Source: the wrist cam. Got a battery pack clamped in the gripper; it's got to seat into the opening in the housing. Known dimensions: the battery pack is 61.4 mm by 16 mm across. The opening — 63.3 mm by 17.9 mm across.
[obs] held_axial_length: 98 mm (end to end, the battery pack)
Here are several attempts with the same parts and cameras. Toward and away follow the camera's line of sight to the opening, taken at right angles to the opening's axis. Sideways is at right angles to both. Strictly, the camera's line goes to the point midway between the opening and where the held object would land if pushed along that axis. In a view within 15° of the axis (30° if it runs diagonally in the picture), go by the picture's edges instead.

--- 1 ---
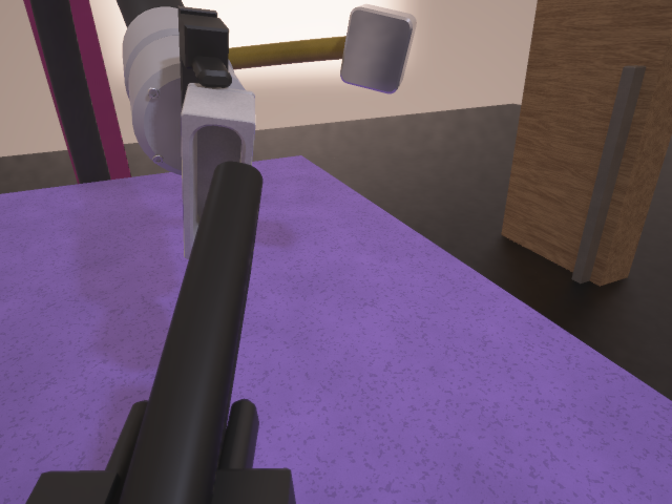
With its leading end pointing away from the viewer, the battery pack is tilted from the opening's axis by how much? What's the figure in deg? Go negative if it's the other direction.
-6
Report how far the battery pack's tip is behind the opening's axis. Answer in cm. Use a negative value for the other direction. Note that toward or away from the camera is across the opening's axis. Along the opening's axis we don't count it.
-0.4
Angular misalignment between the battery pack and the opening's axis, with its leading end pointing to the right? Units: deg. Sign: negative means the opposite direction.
+7
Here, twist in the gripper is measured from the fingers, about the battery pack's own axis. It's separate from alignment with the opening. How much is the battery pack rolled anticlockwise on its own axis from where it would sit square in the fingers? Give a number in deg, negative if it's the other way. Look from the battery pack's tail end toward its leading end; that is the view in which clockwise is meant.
-14
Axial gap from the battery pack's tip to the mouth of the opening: 2.2 cm

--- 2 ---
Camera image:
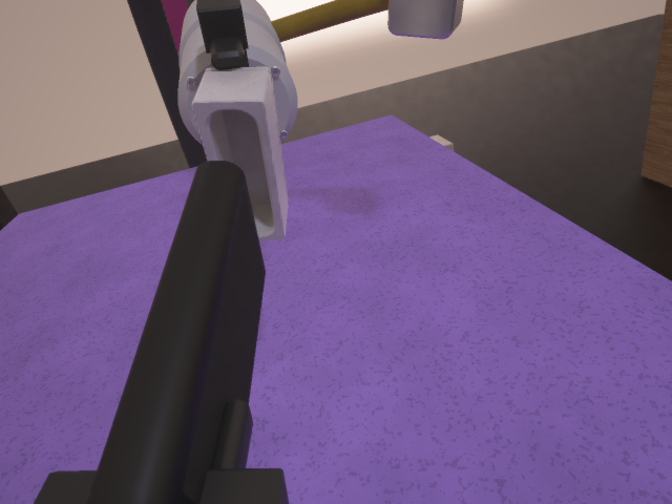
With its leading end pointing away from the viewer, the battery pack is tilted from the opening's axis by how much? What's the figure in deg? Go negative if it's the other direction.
0
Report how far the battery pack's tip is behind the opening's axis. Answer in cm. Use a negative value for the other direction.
0.0
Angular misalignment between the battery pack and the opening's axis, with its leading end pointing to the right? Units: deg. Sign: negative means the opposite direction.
0
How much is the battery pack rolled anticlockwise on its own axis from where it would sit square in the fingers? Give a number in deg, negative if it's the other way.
0
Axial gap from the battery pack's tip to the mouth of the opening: 2.7 cm

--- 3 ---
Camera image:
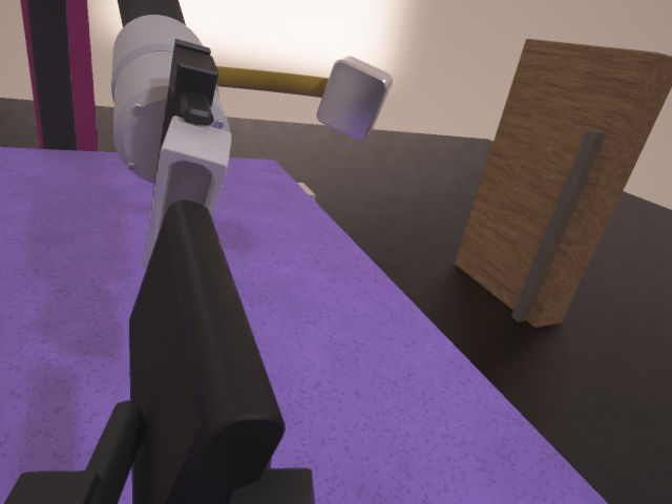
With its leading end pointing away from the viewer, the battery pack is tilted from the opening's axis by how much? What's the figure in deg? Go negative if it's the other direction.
+17
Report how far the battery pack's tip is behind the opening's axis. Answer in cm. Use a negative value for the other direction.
-0.4
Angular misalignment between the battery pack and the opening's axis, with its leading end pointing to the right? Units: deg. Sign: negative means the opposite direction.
-11
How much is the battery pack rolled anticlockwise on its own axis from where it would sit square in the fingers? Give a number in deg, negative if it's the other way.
-29
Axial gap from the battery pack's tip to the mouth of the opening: 3.4 cm

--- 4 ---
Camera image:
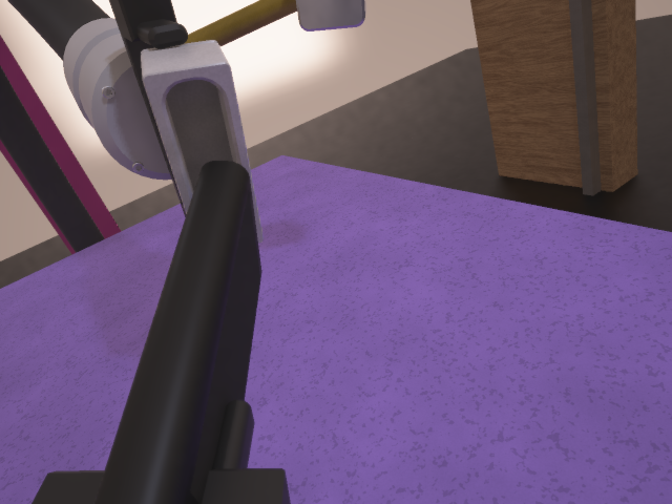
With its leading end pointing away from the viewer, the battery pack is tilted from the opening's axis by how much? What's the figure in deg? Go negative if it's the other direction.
-6
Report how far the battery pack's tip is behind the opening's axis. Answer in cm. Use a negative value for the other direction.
+2.0
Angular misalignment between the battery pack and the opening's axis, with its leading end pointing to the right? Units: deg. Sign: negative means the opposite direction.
+20
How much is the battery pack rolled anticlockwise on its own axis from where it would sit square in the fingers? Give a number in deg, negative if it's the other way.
-4
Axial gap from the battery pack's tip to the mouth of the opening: 0.7 cm

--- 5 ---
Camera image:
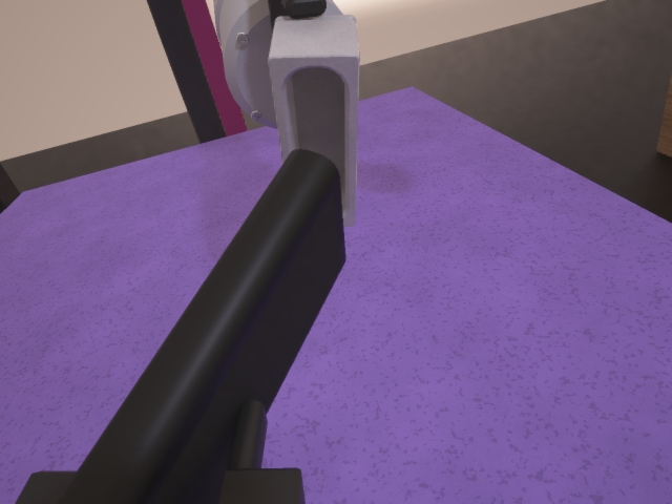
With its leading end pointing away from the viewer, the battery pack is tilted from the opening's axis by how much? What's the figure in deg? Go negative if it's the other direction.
-12
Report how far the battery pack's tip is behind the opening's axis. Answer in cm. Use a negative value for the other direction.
+0.9
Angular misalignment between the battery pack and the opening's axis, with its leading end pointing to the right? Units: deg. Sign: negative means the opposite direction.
+25
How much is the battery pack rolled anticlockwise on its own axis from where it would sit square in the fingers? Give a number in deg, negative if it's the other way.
+2
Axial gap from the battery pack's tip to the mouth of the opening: 1.8 cm

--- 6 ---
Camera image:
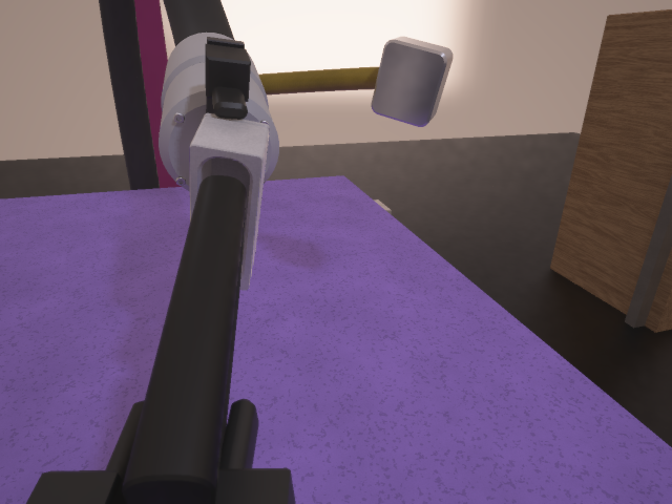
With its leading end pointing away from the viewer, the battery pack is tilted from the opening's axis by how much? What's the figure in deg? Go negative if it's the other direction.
+2
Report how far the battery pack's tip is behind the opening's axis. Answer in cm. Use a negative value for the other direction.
-0.3
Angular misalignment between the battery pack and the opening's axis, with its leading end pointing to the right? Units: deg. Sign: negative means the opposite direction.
-4
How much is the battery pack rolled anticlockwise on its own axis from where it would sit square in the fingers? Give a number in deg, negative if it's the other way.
-12
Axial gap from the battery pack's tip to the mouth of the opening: 1.2 cm

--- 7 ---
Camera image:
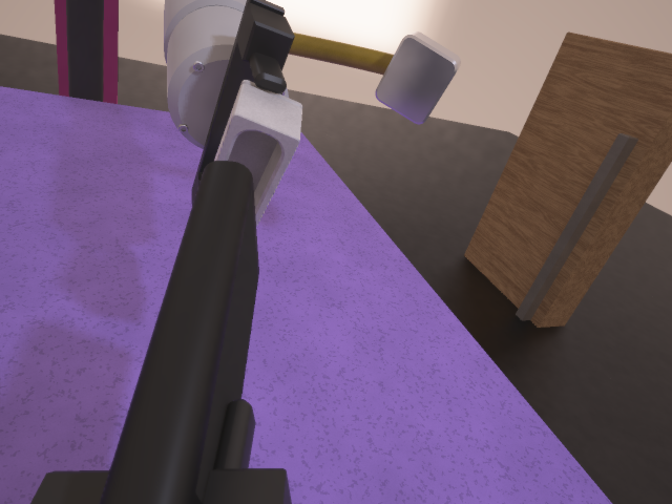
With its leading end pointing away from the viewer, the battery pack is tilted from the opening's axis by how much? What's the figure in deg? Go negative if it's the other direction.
0
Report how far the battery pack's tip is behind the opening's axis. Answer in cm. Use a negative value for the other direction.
-0.6
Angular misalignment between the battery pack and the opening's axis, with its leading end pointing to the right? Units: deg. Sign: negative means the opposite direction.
0
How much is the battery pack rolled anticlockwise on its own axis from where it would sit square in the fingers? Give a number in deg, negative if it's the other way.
-6
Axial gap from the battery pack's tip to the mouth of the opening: 2.5 cm

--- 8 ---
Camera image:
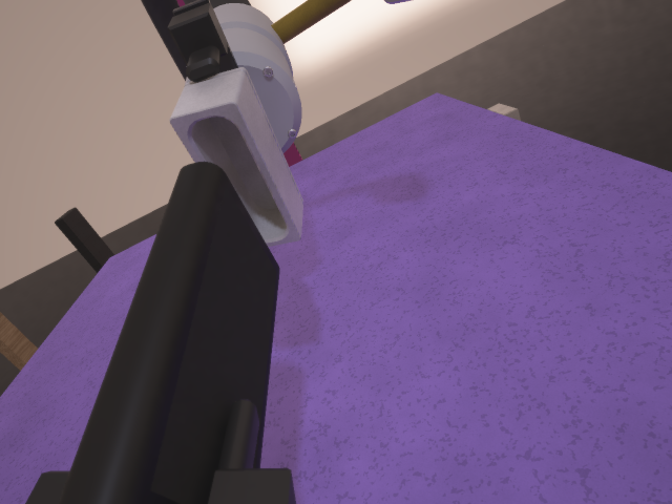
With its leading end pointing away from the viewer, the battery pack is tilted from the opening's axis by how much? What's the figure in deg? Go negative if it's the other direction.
0
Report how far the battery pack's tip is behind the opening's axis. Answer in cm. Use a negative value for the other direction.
0.0
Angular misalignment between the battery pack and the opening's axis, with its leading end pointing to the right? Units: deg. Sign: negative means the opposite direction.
0
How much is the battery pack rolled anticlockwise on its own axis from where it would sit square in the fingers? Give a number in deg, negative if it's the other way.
+14
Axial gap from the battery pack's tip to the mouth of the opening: 2.2 cm
